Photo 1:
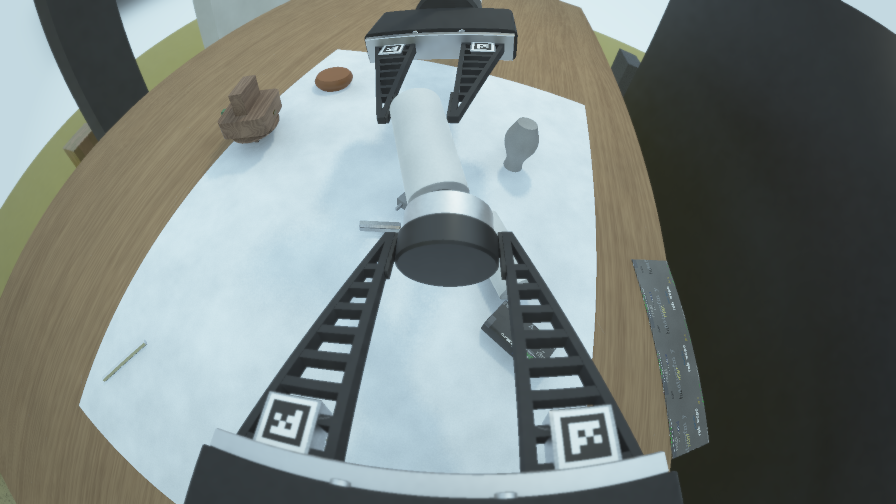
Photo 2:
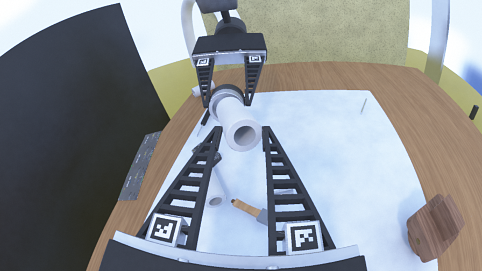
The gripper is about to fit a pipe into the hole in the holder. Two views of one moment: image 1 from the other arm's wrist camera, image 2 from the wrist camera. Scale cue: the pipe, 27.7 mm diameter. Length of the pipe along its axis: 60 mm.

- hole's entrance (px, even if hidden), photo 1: (448, 217)
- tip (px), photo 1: (438, 199)
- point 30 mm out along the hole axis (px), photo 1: (450, 166)
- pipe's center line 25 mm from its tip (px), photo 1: (427, 155)
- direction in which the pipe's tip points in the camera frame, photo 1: [0.23, 0.92, -0.33]
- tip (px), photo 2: (229, 109)
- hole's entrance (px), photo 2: (226, 109)
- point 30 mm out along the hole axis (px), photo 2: (223, 124)
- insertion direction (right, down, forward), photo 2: [0.00, -0.60, 0.80]
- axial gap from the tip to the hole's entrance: 7.7 mm
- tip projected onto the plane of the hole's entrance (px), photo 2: (229, 106)
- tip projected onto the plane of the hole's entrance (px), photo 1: (437, 213)
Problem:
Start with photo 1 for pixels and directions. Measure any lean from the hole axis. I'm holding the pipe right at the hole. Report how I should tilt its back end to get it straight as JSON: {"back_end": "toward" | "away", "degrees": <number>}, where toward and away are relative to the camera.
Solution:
{"back_end": "away", "degrees": 7}
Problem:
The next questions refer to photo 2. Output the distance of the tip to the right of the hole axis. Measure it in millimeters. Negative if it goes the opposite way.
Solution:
3.7
